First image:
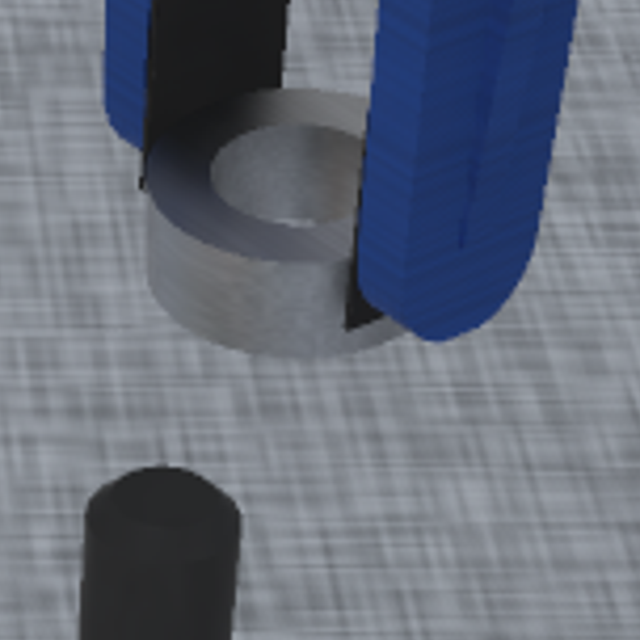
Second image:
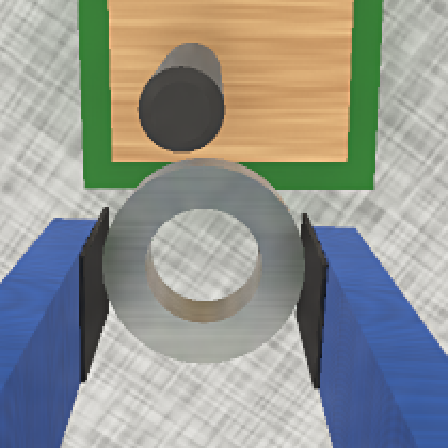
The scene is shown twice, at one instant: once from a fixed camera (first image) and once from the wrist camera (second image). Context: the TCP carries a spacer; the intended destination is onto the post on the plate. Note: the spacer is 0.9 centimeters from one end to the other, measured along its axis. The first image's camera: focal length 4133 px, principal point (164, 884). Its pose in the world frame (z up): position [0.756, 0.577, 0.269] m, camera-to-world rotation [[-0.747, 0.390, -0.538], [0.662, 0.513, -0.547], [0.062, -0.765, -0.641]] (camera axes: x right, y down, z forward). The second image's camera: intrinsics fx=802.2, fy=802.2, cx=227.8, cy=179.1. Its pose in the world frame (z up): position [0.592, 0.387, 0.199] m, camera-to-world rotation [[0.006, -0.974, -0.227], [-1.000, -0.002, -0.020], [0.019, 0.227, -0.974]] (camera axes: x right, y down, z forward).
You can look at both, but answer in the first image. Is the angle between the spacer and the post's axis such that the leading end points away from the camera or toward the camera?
Away
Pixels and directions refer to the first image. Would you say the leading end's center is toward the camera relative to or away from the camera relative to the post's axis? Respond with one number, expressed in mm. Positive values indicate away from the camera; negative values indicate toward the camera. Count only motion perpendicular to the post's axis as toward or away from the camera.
13.2
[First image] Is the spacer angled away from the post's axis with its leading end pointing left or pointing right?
Right
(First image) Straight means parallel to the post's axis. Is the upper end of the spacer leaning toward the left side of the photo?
Yes
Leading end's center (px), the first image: (297, 271)
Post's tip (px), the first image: (165, 496)
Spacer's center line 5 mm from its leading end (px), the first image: (298, 216)
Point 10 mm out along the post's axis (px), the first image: (173, 385)
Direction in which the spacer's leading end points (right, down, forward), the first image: [0.00, 0.72, 0.69]
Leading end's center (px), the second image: (204, 249)
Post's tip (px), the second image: (180, 112)
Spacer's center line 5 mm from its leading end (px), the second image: (204, 258)
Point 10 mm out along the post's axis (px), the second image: (177, 123)
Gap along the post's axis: 12.6 mm
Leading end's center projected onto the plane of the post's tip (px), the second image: (205, 221)
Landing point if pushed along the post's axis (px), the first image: (283, 409)
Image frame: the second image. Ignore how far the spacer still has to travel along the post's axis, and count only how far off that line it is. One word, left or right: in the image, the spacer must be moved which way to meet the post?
left
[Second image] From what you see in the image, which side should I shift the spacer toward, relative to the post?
The left
